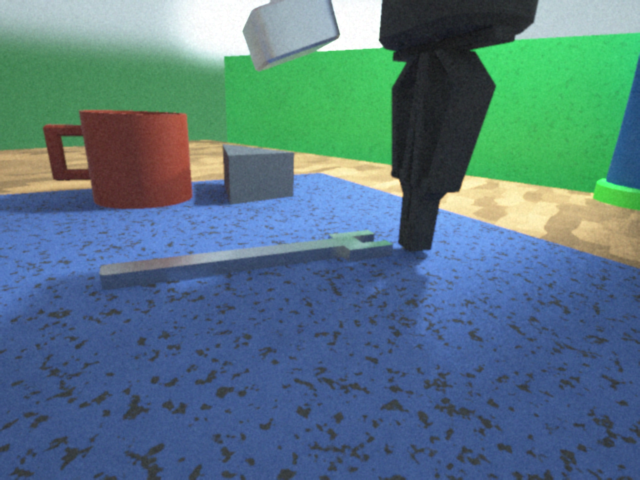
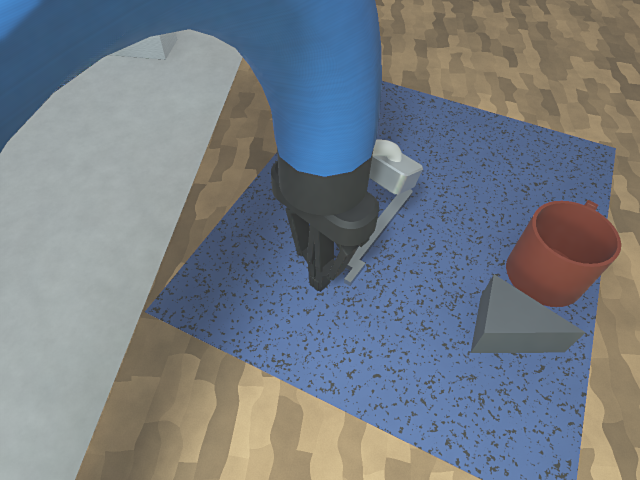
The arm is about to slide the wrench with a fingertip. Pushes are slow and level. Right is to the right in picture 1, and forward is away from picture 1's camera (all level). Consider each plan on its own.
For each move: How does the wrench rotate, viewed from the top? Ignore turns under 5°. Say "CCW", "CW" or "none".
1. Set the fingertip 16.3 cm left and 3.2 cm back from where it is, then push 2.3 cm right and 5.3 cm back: CCW
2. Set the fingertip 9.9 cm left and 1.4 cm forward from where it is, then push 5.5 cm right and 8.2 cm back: CW
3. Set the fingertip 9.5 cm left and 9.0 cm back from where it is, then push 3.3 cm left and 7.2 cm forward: CW
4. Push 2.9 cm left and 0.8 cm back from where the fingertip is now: none
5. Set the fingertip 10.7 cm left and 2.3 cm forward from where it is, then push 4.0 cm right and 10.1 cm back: CW
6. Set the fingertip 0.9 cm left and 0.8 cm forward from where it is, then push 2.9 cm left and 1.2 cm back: none
